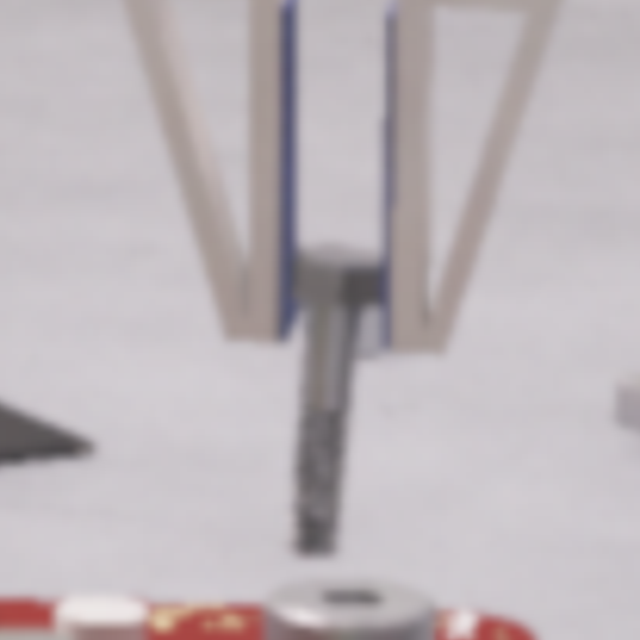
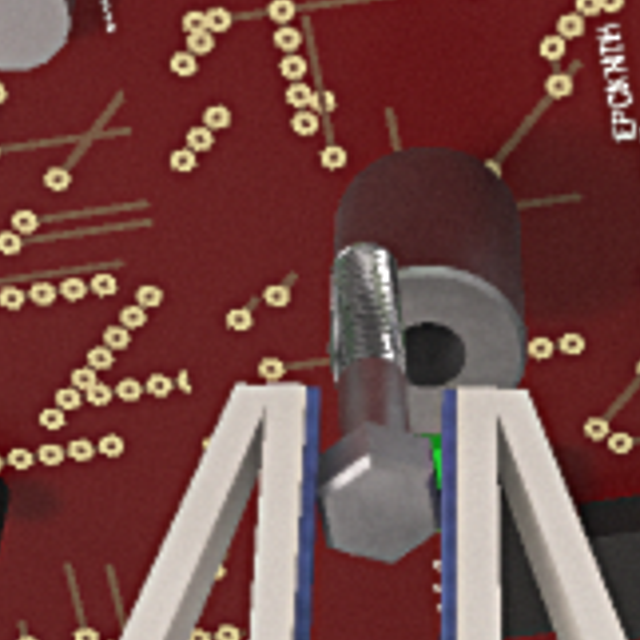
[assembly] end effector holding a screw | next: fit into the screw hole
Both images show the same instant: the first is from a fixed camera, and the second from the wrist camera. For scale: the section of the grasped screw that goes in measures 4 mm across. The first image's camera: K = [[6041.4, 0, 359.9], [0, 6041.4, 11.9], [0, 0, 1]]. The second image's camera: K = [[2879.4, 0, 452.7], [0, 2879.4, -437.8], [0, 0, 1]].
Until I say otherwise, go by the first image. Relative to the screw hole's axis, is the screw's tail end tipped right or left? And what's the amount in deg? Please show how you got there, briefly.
Leading end at (311, 551)
20 mm back along its center line: (337, 277)
If it were straight, that would be at (322, 273)
The difference has a component of 15.4 px right
At about 14.33 px/mm, that's 15.4 / 14.33 = 1.1 mm
Its tail end leans asin(1.1 / 20) = 3° that way, so its leading end points left
Answer: right, 3°
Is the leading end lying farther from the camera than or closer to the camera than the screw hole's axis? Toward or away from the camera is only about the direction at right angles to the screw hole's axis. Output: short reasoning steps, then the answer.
The first image: leading end at (311, 551), screw hole at (351, 598)
The second image: leading end at (364, 268), screw hole at (427, 355)
Let g be the gap along the axis, d the offset away from the first image's camera, and s the offset to the right in the first image
s ≈ -2.9 mm
In the first image it looks 3.1 mm out along the axis: 0.97 g + 0.26 d = 3.1
In the second image it looks -4.9 mm out along the axis: 0.57 g - 0.82 d - 0.09 s = -4.9
Solving: g = 1.3 mm, d = 7.2 mm
Answer: farther
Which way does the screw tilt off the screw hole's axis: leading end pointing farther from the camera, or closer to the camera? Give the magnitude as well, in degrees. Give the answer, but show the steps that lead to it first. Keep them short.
If it were straight, the screw would be seen about 75° from end-on
It's seen about 73° from end-on
Its tail end leans 75 - 73 = 2° closer to the camera, so its leading end points farther from the camera
Answer: farther, 2°
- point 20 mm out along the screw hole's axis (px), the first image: (363, 316)
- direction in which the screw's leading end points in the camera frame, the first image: [-0.09, 0.97, 0.20]
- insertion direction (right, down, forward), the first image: [-0.04, 0.99, 0.16]
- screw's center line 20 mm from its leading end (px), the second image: (378, 493)
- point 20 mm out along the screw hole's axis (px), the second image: (427, 575)
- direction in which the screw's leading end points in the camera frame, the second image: [-0.07, -0.36, 0.93]
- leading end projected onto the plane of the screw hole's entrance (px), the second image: (365, 256)
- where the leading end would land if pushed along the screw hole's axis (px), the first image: (310, 569)
